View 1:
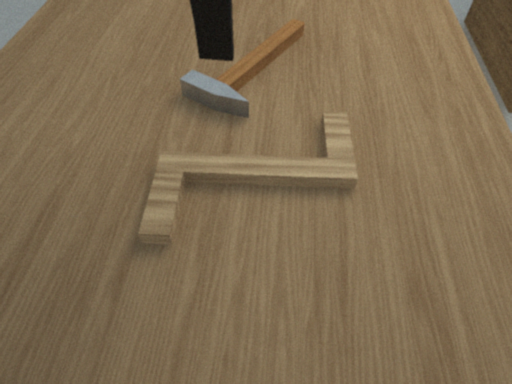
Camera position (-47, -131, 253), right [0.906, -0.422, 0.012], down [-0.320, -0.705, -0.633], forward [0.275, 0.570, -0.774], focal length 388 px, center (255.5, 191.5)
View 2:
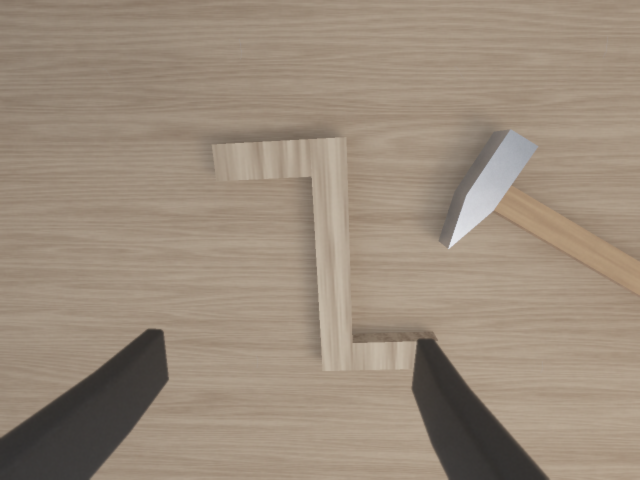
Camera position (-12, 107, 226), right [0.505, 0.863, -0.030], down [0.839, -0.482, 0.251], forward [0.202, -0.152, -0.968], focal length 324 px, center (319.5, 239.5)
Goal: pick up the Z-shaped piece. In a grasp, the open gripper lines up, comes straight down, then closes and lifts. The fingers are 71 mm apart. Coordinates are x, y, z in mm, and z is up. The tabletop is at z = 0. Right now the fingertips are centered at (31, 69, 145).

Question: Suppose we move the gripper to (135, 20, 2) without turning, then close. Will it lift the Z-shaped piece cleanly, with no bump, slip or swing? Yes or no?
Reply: No

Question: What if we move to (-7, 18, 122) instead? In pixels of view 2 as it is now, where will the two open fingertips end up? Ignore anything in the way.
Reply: (21, 297) and (218, 304)

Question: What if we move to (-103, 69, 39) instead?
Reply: (110, 37) and (246, 39)
